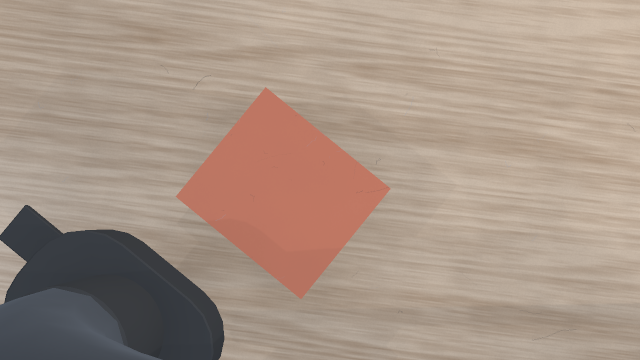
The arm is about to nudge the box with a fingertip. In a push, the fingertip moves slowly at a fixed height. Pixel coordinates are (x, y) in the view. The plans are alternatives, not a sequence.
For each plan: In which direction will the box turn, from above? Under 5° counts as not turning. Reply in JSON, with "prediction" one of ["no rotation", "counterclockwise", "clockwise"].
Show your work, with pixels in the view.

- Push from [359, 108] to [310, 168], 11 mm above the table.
Center of mass: [286, 195]
The line of the push goes through the center of mass.
That leaves almost no lever to turn it.
Answer: {"prediction": "no rotation"}

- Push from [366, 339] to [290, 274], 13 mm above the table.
Center of mass: [286, 195]
Looking along the push, its line passes 31 mm left of the center of mass.
Pushing on the left turns it clockwise.
Answer: {"prediction": "clockwise"}

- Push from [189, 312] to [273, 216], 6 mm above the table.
Center of mass: [286, 195]
Looking along the push, its line passes 1 mm right of the center of mass.
That leaves almost no lever to turn it.
Answer: {"prediction": "no rotation"}

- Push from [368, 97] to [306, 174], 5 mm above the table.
Center of mass: [286, 195]
The line of the push goes through the center of mass.
That leaves almost no lever to turn it.
Answer: {"prediction": "no rotation"}

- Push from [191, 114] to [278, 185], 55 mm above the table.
Center of mass: [286, 195]
Looking along the push, its line passes 1 mm left of the center of mass.
That leaves almost no lever to turn it.
Answer: {"prediction": "no rotation"}

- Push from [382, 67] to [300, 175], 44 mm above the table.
Center of mass: [286, 195]
The line of the push goes through the center of mass.
That leaves almost no lever to turn it.
Answer: {"prediction": "no rotation"}

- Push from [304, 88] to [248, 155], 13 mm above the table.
Center of mass: [286, 195]
Looking along the push, its line passes 30 mm right of the center of mass.
Pushing on the right turns it counterclockwise.
Answer: {"prediction": "counterclockwise"}

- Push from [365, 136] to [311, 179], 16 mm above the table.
Center of mass: [286, 195]
Looking along the push, its line passes 1 mm left of the center of mass.
That leaves almost no lever to turn it.
Answer: {"prediction": "no rotation"}
